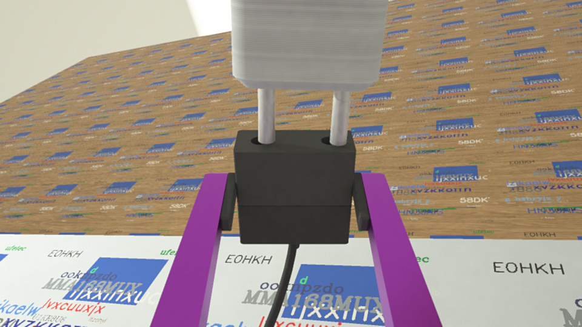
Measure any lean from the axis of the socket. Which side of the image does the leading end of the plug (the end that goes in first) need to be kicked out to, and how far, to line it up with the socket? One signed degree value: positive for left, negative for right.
-2°
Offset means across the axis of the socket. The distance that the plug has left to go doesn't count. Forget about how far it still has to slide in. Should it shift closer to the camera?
No
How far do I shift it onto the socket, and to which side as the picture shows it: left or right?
2.1 mm to the left
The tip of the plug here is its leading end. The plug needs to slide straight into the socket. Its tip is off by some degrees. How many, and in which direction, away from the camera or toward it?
3 degrees, toward the camera.
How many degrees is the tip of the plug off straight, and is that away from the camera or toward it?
3°, toward the camera
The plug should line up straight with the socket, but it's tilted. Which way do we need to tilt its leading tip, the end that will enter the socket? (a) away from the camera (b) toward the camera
a
